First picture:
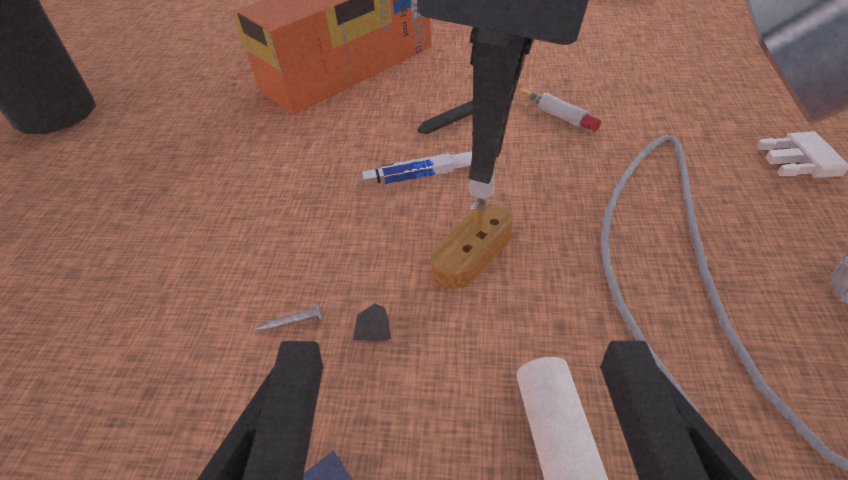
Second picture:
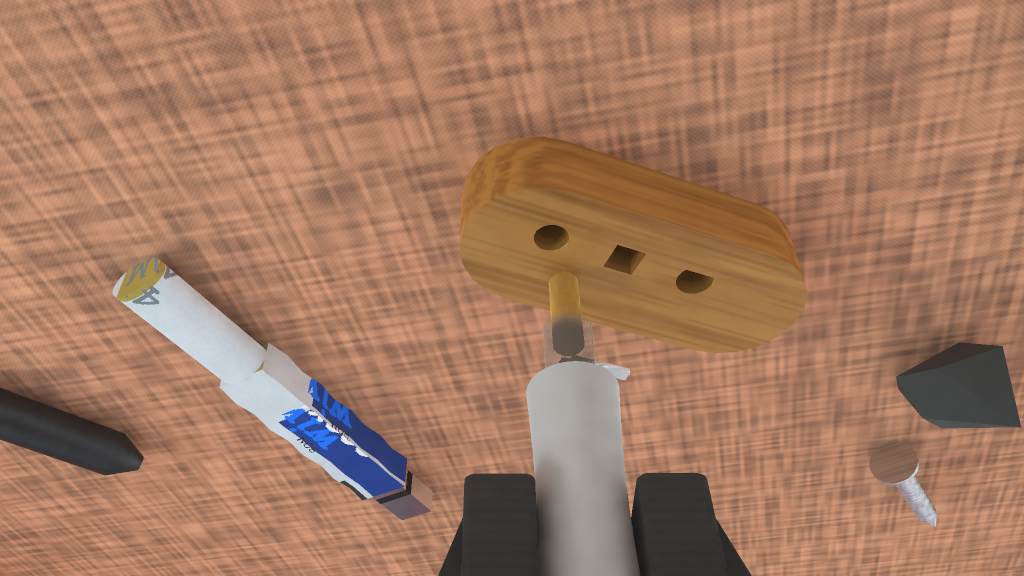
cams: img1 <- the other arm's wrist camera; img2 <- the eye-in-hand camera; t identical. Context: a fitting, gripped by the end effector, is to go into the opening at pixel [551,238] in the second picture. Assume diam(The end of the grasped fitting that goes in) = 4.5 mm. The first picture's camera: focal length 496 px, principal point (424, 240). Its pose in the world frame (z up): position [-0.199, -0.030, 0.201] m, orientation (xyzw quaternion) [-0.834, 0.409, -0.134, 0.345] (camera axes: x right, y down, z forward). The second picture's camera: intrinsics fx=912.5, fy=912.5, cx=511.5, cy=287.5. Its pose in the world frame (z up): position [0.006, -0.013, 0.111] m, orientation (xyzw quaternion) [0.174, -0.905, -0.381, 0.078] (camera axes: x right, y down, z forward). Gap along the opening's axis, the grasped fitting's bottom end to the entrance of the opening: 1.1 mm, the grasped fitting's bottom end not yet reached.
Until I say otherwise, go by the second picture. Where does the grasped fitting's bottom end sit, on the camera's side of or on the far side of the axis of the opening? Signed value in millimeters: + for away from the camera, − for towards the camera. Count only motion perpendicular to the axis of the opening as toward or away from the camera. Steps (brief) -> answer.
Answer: The second picture: tip at (563, 279), opening at (551, 238)
The first picture: tip at (479, 220), opening at (494, 221)
Let g be the gap along the axis, d the offset away from the second picture's camera, and s the offset to the right in the second picture
s ≈ 1.4 mm
In the second picture it looks 6.4 mm out along the axis: 0.68 g + 0.74 d - 0.01 s = 6.4
In the first picture it looks -7.8 mm across the axis (right is positive): -1.0 d - 0.08 s = -7.8
Solving: g = 1.1 mm, d = 7.7 mm
So: 7.7

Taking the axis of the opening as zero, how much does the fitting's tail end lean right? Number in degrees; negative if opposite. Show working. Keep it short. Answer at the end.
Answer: Tip at (563, 279)
30 mm back along its center line: (576, 439)
If it were straight, that would be at (574, 443)
The difference has a component of 2.9 px right
At about 7.75 px/mm, that's 2.9 / 7.75 = 0.4 mm
Its tail end leans asin(0.4 / 30) = 1° that way, so its tip points left
So: 1

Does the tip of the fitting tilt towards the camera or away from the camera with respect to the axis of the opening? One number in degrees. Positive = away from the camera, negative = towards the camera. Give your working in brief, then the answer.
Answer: If it were straight, the fitting would be seen about 45° from end-on
It's seen about 44° from end-on
Its tail end leans 45 - 44 = 1° towards the camera, so its tip points away from the camera
So: 1
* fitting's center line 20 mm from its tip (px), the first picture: (481, 193)
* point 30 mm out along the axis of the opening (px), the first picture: (496, 178)
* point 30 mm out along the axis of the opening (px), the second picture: (560, 401)
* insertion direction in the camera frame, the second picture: [-0.01, -0.72, 0.70]
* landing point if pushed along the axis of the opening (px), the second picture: (562, 274)
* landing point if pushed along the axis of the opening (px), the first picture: (479, 222)

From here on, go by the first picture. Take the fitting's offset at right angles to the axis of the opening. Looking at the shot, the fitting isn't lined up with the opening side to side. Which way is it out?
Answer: Left

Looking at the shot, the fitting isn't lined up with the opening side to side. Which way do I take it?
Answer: Right
